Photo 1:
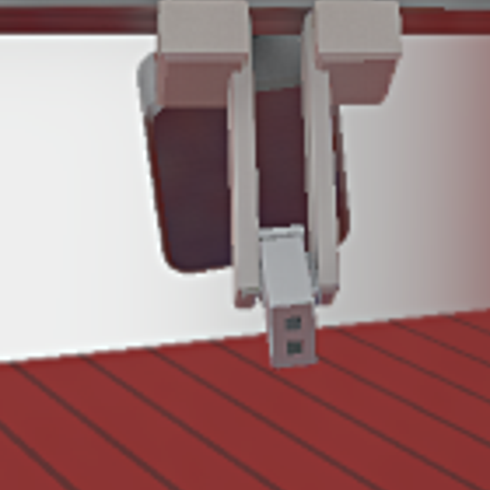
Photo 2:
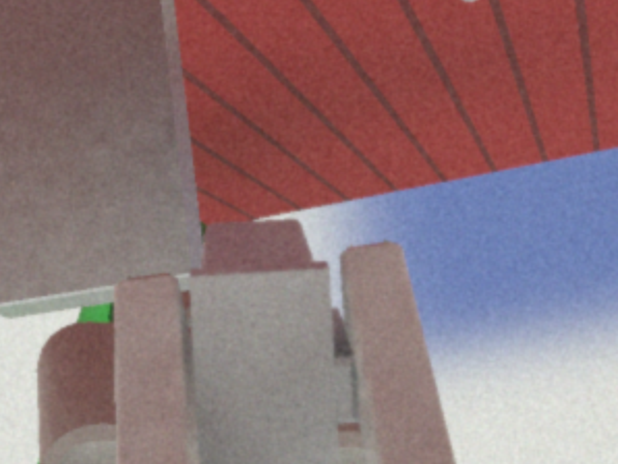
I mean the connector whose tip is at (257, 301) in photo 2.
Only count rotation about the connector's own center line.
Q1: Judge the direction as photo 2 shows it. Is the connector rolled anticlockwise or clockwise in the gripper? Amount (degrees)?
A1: 4.9 deg clockwise
